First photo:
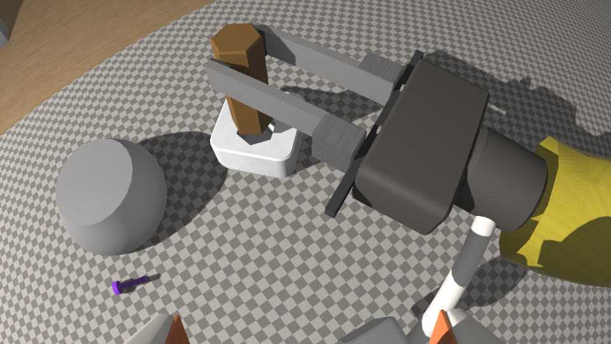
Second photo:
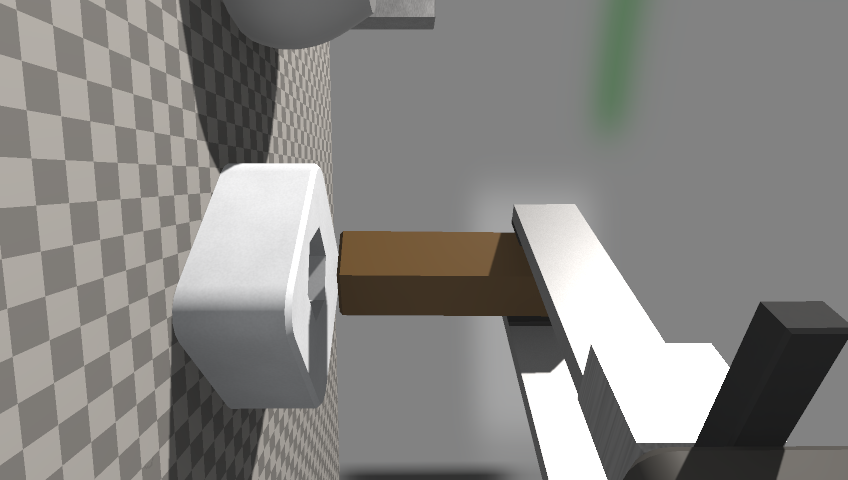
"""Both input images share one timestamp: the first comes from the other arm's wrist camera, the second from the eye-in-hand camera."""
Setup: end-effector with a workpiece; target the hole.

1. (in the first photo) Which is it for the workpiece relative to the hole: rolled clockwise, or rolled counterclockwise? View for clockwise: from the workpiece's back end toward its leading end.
clockwise
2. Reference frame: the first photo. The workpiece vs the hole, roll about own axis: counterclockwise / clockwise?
clockwise
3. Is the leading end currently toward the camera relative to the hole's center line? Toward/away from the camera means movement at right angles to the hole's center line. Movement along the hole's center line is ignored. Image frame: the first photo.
no
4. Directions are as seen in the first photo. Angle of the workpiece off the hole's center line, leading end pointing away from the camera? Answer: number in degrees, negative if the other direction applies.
-1
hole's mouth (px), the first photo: x=256, y=127
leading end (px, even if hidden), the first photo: x=252, y=120
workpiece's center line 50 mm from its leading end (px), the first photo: x=244, y=80
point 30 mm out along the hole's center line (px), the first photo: x=251, y=107
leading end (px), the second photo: x=342, y=271
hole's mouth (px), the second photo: x=317, y=273
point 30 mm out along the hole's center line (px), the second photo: x=399, y=273
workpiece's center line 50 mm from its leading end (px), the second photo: x=476, y=272
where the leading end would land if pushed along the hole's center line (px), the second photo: x=319, y=271
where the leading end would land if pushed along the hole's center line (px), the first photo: x=254, y=126
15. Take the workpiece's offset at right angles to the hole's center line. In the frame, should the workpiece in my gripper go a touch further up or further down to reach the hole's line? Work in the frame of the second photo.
down
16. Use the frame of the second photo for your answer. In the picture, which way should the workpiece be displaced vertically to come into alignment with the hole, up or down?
Down
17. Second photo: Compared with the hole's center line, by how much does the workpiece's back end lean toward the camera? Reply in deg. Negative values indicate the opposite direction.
-1
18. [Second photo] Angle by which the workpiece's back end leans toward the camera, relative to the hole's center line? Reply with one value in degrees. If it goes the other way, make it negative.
-1
